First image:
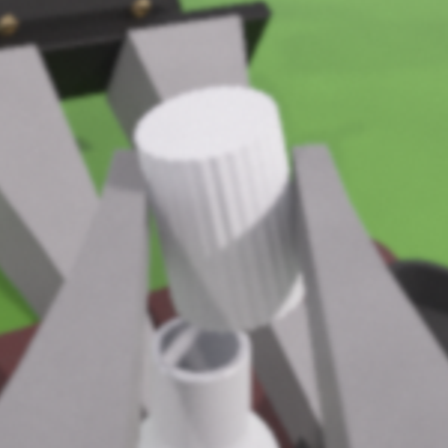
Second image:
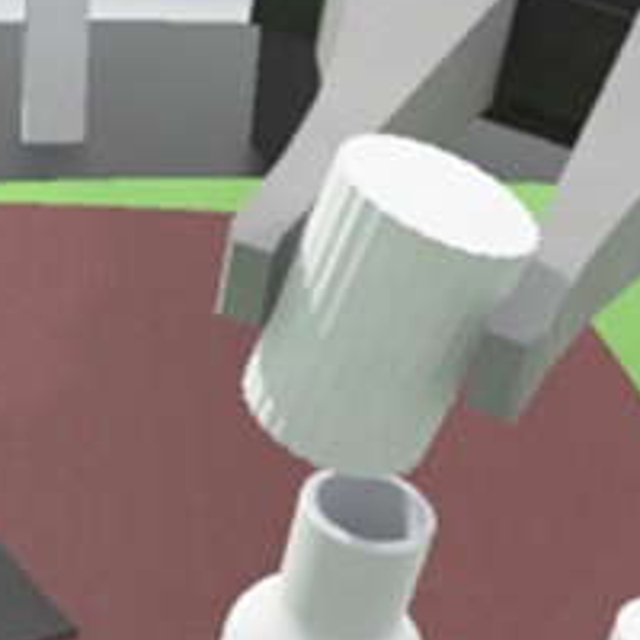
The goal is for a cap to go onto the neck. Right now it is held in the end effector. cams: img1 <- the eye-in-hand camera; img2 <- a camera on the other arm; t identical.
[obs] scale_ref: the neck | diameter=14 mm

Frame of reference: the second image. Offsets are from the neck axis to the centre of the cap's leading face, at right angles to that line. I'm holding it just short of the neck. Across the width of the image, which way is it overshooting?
To the left.
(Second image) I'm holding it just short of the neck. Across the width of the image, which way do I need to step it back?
To the right.
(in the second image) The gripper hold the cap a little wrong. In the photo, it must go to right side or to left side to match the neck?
Right side
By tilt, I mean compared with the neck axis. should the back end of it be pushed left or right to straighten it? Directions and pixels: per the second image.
left
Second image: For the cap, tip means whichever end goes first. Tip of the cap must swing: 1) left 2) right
2
